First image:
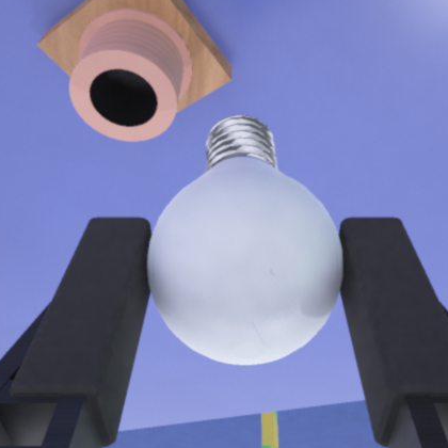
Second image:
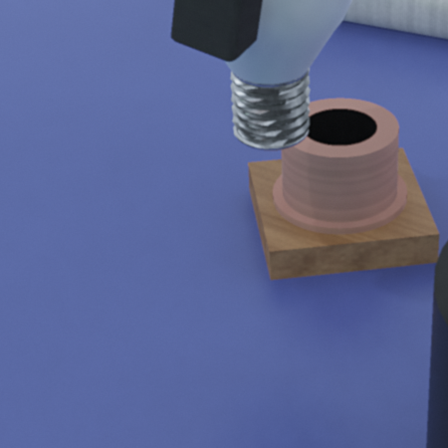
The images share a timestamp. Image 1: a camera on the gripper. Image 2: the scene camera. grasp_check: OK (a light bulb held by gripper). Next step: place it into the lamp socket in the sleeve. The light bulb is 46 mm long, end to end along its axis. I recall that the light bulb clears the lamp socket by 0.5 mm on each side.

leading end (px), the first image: (240, 141)
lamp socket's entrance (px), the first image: (123, 99)
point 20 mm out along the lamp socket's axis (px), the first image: (103, 157)
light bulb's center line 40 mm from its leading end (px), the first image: (247, 309)
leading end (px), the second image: (271, 131)
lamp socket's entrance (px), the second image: (339, 126)
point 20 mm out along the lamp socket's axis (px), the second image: (339, 35)
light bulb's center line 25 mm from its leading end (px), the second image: (268, 6)
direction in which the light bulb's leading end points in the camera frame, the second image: [0.00, 0.79, 0.61]
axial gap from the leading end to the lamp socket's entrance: 12.3 mm
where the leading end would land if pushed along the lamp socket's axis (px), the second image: (273, 189)
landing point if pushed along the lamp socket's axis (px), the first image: (240, 107)

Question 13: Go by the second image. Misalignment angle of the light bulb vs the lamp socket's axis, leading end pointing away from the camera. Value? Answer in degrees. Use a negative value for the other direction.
3

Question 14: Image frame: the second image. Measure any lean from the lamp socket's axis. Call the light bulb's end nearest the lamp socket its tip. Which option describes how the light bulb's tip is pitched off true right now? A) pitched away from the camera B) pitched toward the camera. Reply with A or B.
A

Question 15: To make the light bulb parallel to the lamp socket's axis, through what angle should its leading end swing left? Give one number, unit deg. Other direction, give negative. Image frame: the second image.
-1

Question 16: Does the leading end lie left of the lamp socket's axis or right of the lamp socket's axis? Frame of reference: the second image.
left

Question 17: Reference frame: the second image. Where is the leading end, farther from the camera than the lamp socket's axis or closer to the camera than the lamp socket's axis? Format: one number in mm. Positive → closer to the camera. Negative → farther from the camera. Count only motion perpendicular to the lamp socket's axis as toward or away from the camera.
22.7

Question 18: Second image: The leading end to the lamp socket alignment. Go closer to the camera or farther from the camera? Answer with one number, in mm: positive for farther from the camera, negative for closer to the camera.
22.7
